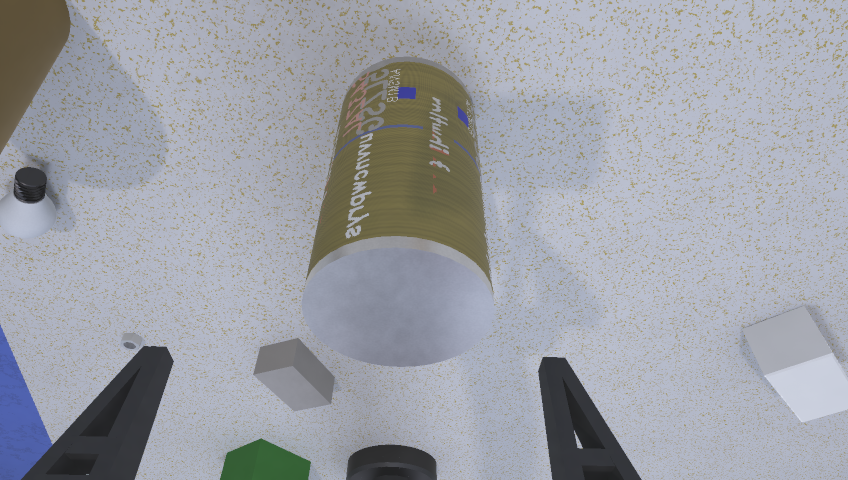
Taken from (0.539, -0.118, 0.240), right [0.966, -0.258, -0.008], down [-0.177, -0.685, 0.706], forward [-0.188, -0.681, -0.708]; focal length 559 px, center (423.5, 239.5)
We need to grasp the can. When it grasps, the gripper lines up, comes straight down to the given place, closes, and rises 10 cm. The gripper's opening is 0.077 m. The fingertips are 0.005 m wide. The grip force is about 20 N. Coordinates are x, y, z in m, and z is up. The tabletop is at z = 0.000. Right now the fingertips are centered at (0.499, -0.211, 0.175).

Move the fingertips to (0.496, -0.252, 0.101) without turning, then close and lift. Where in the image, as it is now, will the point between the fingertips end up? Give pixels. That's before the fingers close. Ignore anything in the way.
(408, 243)

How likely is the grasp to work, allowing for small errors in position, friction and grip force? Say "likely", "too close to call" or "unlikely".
likely
